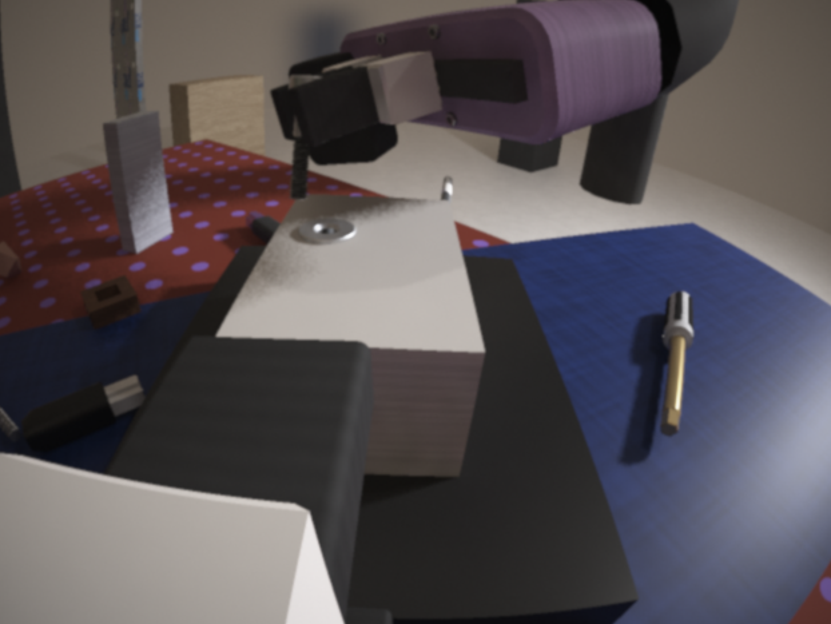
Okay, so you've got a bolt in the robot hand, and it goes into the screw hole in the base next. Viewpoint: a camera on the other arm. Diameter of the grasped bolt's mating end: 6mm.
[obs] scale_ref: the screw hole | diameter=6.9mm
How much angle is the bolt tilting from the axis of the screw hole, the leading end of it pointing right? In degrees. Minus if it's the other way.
-4

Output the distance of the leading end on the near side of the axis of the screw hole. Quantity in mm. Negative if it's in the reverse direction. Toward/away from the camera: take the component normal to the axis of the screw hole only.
1.7

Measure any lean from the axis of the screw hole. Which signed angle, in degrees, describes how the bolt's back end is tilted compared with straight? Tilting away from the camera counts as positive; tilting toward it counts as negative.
+8°

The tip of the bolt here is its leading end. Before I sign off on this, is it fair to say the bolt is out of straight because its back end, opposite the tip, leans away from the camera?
Yes

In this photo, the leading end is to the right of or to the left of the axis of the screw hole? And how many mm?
left, 9.6 mm

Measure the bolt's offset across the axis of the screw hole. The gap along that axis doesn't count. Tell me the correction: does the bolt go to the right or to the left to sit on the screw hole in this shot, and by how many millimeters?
To the right, 9.6 millimeters
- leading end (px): (298, 198)
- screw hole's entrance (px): (327, 228)
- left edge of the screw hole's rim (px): (317, 228)
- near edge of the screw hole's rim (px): (327, 232)
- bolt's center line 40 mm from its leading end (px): (307, 76)
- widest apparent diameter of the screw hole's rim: 20 px
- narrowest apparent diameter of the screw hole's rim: 8 px
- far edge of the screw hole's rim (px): (326, 224)
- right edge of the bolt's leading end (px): (306, 198)
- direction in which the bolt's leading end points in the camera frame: [-0.12, 0.90, 0.41]
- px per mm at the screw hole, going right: 2.9
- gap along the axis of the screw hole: 11.9 mm
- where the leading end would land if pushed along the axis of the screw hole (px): (299, 231)
